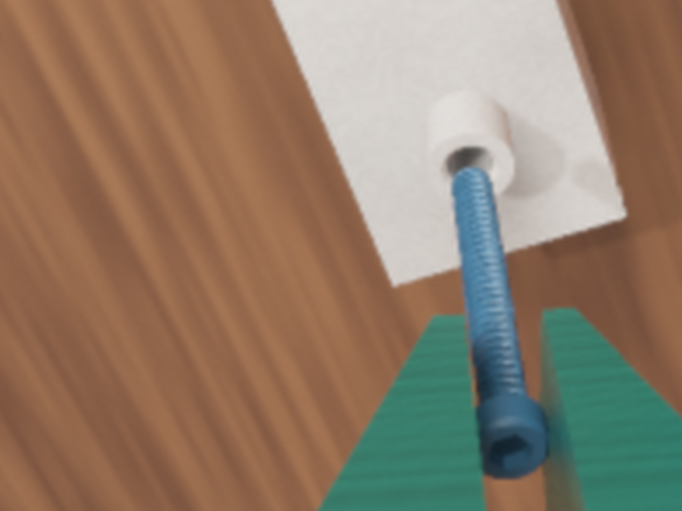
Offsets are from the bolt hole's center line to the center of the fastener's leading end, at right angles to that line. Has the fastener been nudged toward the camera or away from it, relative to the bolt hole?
Toward it
